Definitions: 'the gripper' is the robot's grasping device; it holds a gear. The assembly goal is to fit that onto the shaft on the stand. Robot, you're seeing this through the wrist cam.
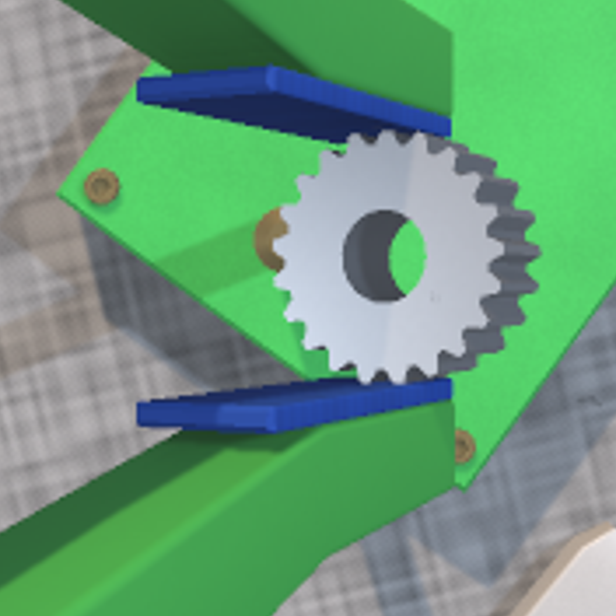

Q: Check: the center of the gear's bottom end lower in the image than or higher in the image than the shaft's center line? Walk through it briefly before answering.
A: Leading end at (428, 258), shaft at (287, 240)
Gap along the axis ≈ 27.4 mm
Pushed straight on, it lands at (407, 250)
Its miss has a component of 11.3 px down in the image
Scale that way ≈ 8.78 px/mm
Offset = 11.3 / 8.78 = 1.3 mm
Answer: lower
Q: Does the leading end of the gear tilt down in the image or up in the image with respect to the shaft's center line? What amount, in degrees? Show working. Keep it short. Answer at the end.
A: Leading end at (428, 258)
10 mm back along its center line: (383, 256)
If it were straight, that would be at (438, 262)
The difference has a component of 6.3 px up in the image
At about 11.39 px/mm, that's 6.3 / 11.39 = 0.6 mm
Its rear end leans asin(0.6 / 10) = 3° that way, so its leading end points down in the image
Answer: 3° down
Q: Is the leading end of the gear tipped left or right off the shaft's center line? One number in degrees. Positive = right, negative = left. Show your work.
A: Leading end at (428, 258)
10 mm back along its center line: (383, 256)
If it were straight, that would be at (438, 262)
The difference has a component of 53.8 px left
At about 11.32 px/mm, that's 53.8 / 11.32 = 4.8 mm
Its rear end leans asin(4.8 / 10) = 29° that way, so its leading end points right
Answer: 29
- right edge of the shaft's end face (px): (306, 240)
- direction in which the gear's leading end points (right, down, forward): [0.26, 0.01, 0.97]
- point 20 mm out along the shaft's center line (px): (284, 244)
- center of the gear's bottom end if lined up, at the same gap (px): (282, 246)
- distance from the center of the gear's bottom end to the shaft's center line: 13.9 mm
